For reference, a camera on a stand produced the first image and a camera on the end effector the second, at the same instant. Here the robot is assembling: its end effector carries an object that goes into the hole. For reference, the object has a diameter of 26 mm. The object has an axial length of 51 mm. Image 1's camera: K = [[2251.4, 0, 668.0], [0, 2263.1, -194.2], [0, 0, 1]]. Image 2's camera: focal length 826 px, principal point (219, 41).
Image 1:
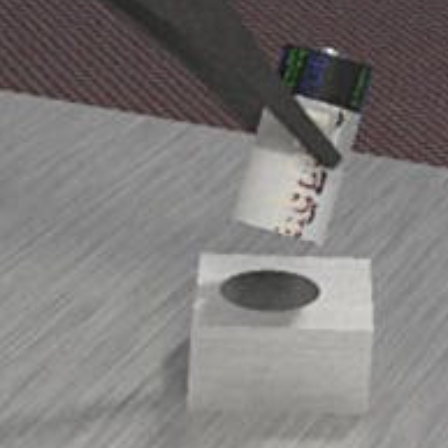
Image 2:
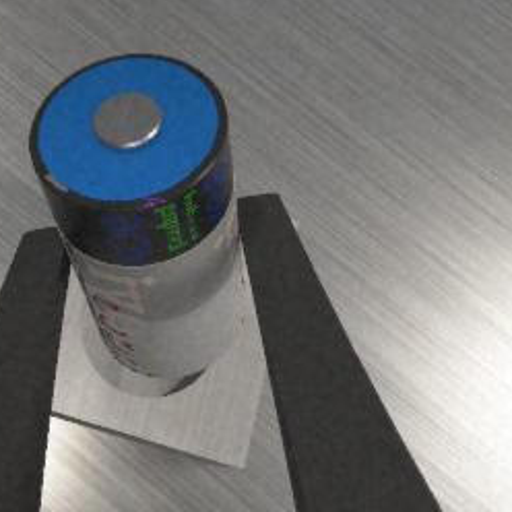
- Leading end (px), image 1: (276, 232)
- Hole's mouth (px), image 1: (270, 290)
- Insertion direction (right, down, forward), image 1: [-0.10, 0.98, 0.20]
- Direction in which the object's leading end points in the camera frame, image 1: [-0.26, 0.94, -0.21]
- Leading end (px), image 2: (171, 304)
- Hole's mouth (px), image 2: (152, 319)
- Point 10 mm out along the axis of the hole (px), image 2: (161, 312)
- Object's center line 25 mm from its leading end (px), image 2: (152, 227)
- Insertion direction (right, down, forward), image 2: [-0.23, 0.42, 0.88]
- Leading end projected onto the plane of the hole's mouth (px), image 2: (155, 317)
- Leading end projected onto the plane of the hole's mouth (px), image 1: (272, 290)
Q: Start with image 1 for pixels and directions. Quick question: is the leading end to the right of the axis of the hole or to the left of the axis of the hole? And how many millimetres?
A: 0.6 mm right
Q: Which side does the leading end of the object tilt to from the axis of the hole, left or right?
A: Left
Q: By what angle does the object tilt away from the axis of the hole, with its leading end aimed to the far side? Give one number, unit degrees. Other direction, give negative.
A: -21.9
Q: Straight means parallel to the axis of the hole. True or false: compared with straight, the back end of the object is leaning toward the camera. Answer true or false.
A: false
